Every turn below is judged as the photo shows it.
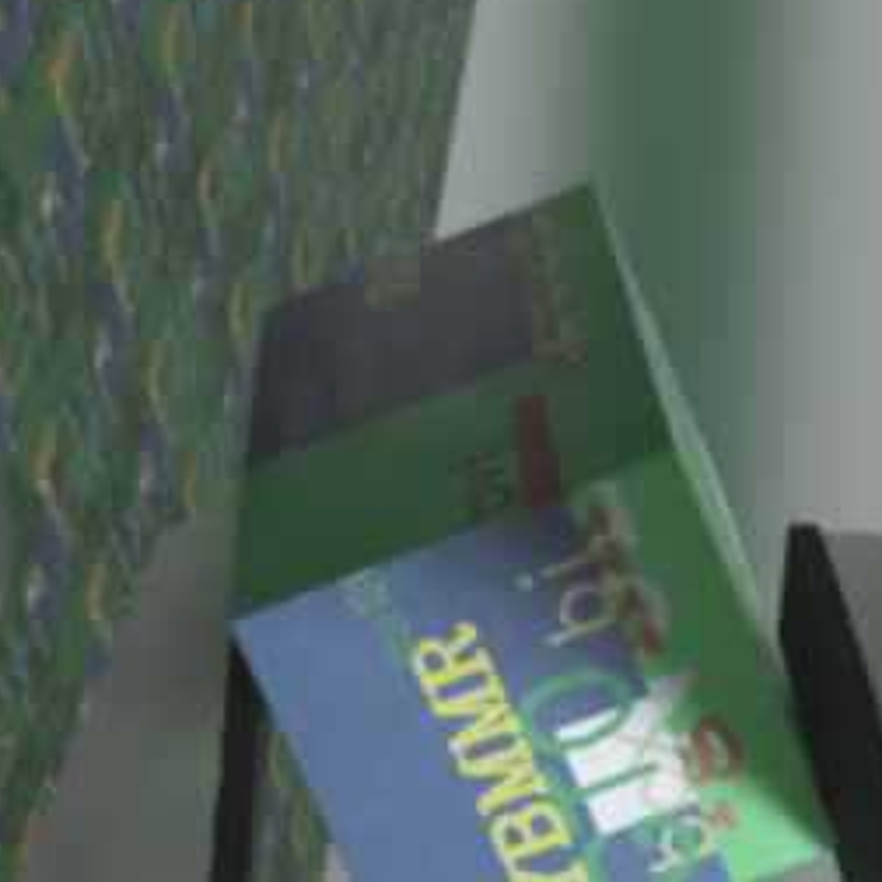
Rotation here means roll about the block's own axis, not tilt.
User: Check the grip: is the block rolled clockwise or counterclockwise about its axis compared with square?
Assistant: Counterclockwise
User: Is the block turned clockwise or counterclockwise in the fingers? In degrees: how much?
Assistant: Counterclockwise, 23.5 degrees
